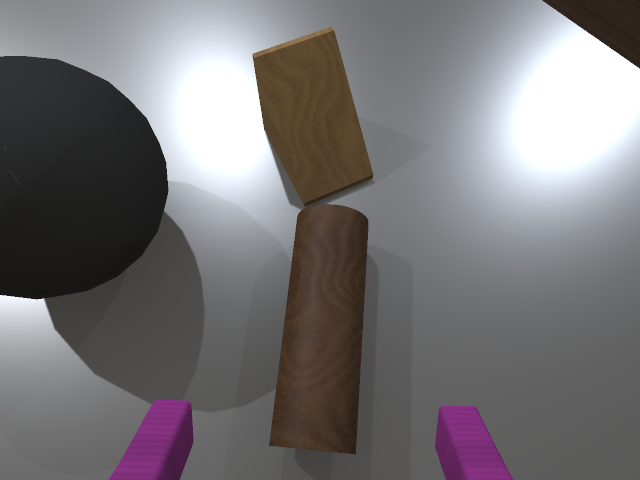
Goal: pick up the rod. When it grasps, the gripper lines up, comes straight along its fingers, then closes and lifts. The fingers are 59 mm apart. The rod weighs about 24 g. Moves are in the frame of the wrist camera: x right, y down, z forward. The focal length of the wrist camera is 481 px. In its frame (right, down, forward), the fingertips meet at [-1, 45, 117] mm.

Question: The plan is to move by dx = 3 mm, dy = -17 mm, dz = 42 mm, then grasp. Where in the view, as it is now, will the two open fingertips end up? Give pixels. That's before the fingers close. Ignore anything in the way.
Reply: [235, 323] and [414, 327]

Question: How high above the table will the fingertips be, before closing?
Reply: 13 mm

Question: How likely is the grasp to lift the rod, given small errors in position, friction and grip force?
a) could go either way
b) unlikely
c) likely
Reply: c

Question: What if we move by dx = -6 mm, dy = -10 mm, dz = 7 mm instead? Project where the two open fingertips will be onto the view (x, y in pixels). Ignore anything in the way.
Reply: [176, 374] and [406, 378]
